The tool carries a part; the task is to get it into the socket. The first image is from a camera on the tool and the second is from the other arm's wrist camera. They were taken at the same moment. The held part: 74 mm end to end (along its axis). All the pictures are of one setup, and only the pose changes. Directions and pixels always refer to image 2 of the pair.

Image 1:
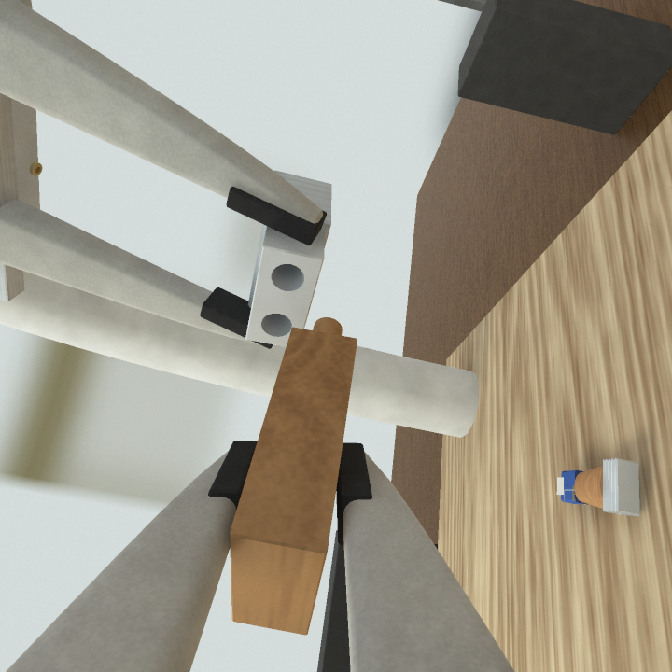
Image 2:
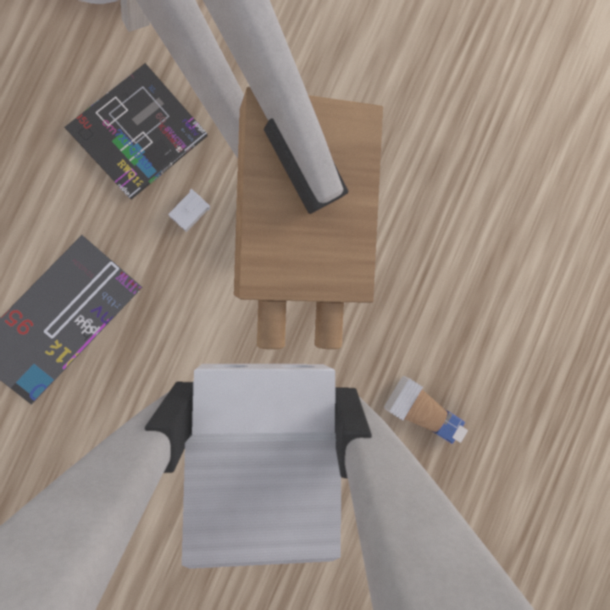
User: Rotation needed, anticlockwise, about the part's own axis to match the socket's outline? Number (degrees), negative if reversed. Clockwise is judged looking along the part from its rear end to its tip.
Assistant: -7

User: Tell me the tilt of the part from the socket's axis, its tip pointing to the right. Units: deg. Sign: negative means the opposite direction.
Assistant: -1

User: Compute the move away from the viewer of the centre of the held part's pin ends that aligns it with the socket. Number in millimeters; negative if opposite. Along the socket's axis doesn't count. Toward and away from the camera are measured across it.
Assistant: -17.1

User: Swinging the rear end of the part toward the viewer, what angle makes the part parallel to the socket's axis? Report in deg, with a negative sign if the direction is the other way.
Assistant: -7

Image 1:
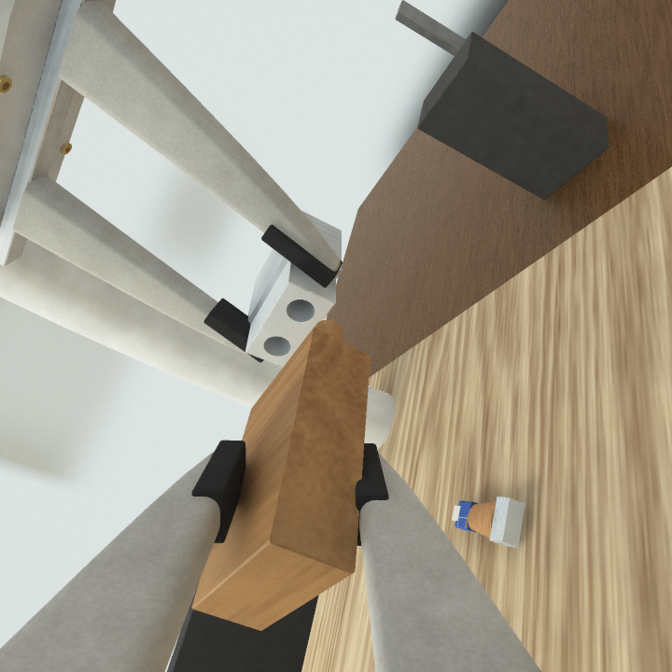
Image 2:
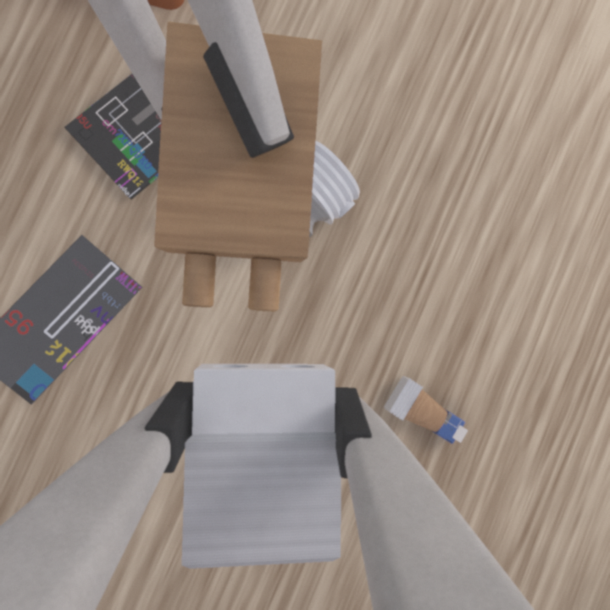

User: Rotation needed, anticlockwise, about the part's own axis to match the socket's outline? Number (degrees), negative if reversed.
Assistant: 1

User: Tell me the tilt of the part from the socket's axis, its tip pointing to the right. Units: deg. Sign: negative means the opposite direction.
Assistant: -2

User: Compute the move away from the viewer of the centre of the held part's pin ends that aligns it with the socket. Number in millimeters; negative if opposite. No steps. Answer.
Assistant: -5.4

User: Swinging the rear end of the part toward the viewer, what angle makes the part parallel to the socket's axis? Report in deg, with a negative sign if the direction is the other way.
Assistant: -5

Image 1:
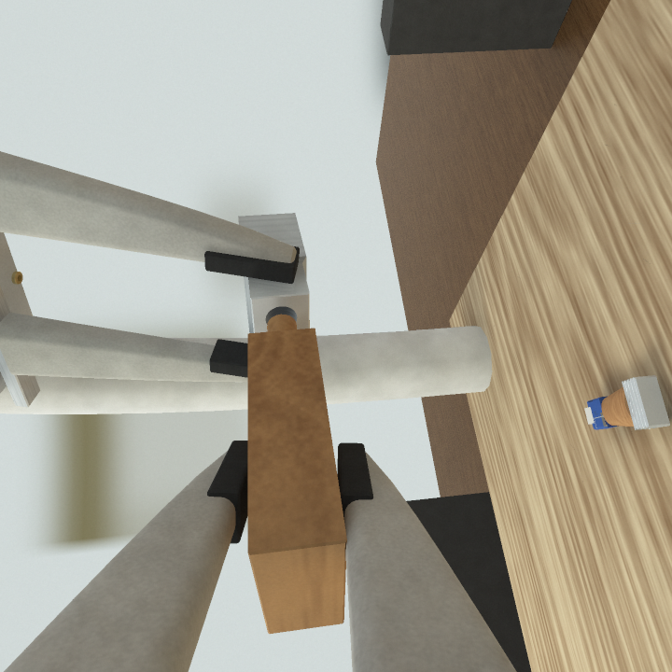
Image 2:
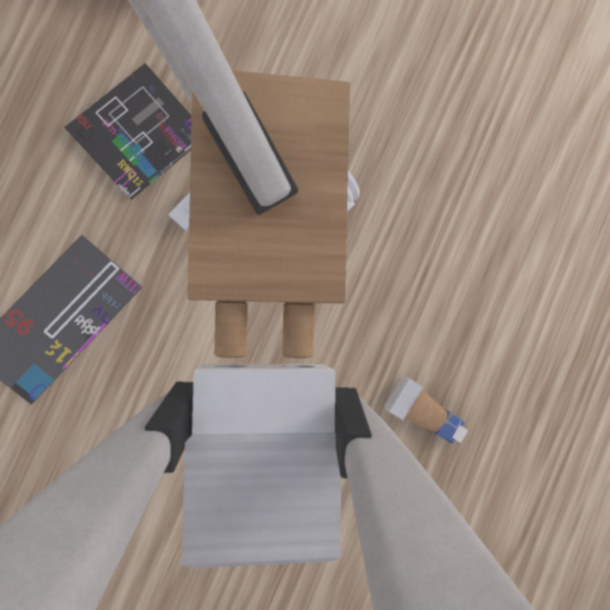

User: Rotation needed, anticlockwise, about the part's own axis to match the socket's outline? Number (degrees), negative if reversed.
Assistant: -2

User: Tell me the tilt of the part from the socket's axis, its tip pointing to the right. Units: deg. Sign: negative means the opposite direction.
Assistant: 0

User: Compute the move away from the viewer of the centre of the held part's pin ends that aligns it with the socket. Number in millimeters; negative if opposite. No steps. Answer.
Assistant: -0.1

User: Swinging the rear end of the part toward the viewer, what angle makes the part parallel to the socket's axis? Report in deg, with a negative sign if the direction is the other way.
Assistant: -3
